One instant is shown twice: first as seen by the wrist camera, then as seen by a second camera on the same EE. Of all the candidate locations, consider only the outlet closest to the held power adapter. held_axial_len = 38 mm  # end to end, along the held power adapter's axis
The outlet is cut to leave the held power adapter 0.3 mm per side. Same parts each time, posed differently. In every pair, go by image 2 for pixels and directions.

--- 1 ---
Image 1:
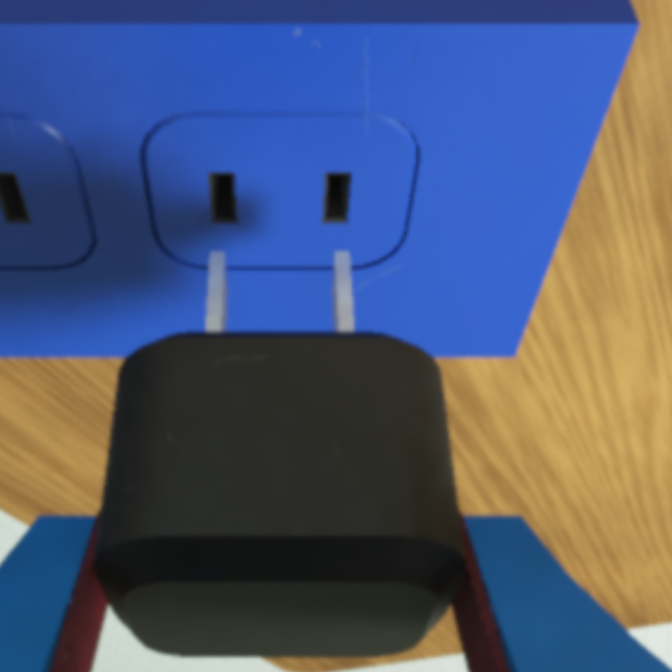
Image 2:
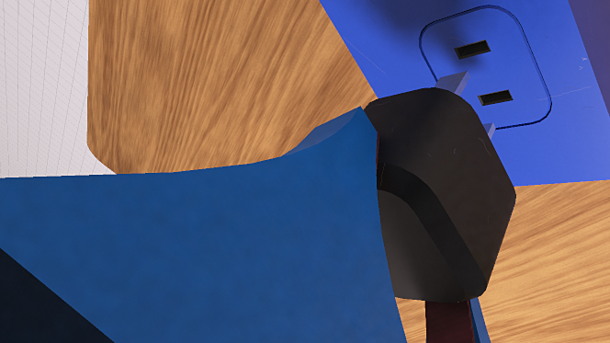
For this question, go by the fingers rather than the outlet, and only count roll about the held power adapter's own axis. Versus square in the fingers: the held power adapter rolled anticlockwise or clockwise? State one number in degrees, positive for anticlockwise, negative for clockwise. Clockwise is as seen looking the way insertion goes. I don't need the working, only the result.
0.0
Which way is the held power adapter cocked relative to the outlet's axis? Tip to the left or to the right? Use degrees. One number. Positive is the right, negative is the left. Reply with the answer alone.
0.0
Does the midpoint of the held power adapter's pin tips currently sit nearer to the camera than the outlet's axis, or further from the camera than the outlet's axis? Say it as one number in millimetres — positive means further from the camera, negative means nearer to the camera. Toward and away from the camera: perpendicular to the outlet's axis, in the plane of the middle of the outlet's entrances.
0
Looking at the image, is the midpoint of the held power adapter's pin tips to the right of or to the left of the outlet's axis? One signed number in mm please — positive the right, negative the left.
0

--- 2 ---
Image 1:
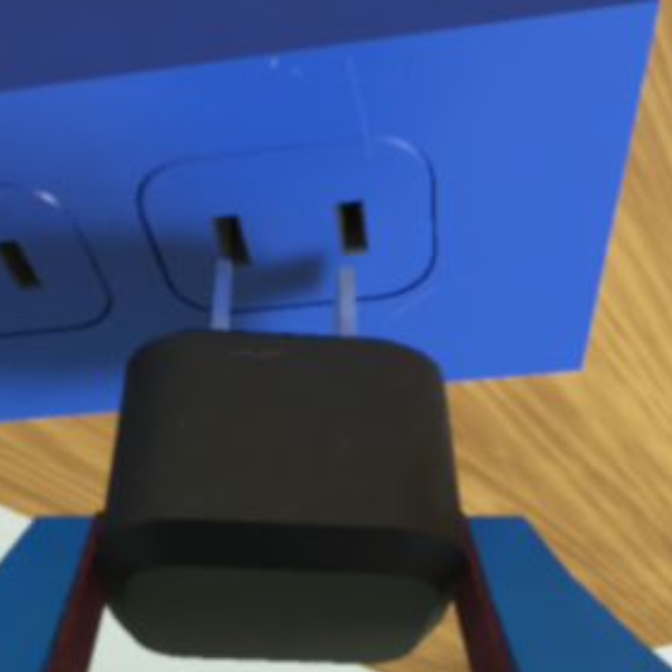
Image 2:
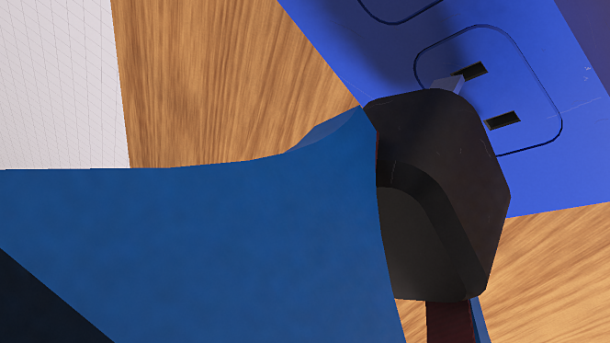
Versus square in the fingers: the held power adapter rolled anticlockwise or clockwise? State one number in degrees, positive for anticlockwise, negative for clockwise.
-3.6
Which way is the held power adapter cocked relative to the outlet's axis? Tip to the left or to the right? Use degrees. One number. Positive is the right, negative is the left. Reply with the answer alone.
-2.1
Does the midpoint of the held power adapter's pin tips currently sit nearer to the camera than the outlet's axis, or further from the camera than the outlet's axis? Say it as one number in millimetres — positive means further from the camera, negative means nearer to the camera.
3
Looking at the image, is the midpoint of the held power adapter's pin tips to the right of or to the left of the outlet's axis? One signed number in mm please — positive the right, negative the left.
-4
